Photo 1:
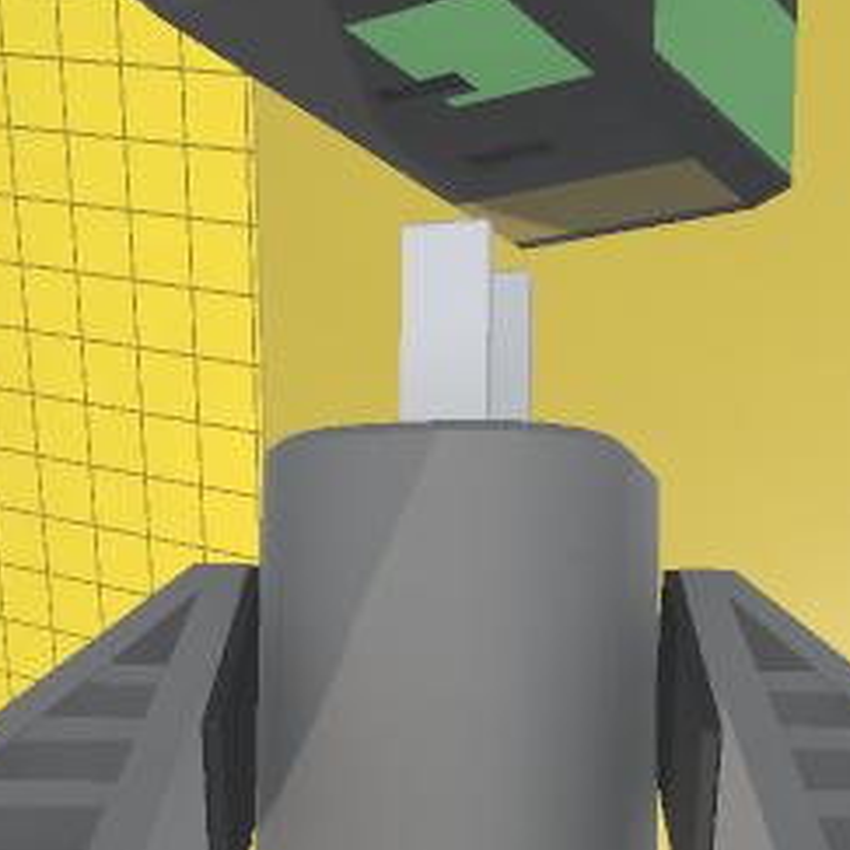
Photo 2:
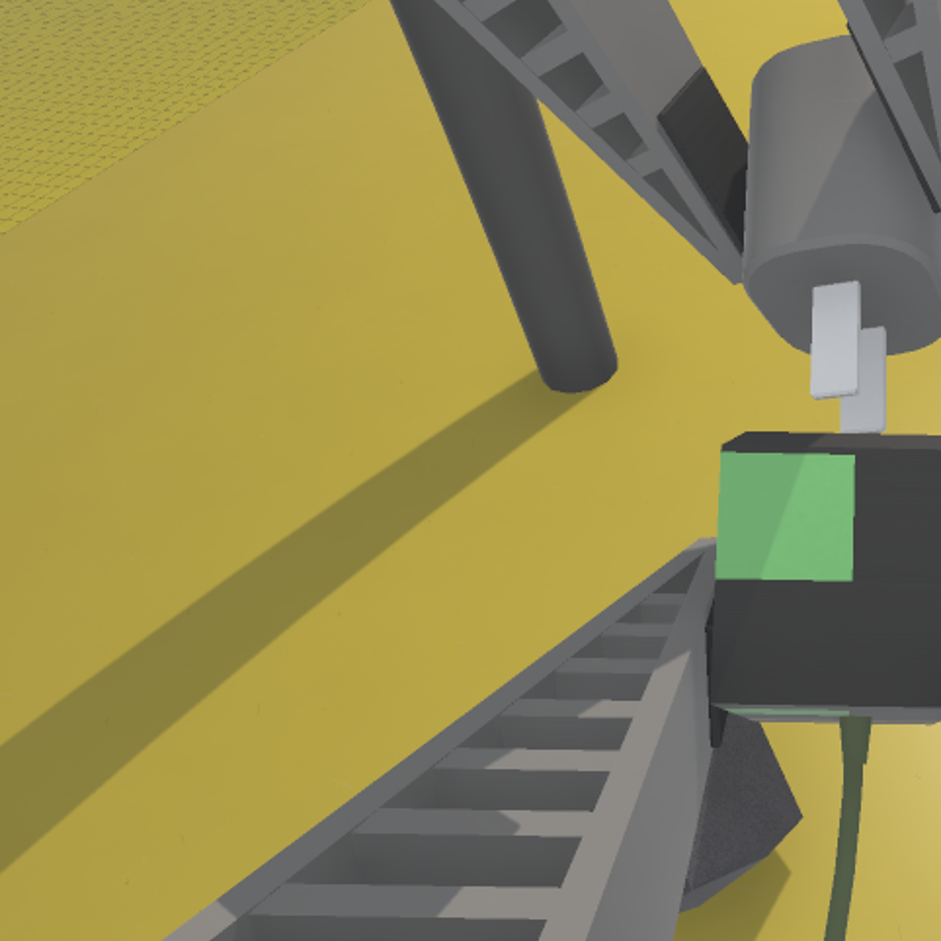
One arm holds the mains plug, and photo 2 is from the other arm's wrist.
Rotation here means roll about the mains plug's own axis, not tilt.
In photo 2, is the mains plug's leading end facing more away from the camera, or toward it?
toward
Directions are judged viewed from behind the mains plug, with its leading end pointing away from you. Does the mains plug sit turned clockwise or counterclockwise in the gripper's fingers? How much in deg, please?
15° counterclockwise
